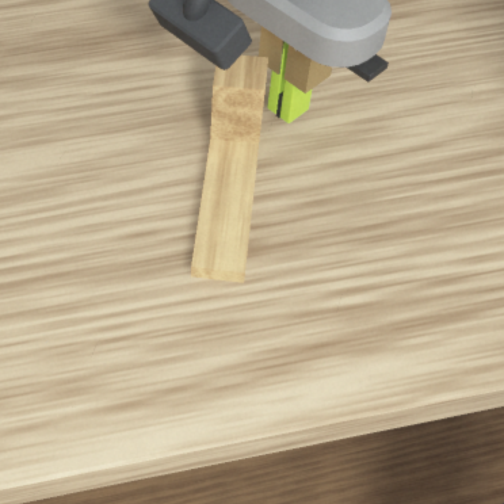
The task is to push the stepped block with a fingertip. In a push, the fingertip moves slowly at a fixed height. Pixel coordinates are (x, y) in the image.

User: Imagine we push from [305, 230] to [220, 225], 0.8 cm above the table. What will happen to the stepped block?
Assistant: It slides, and turns clockwise by about 25° (seen from above).
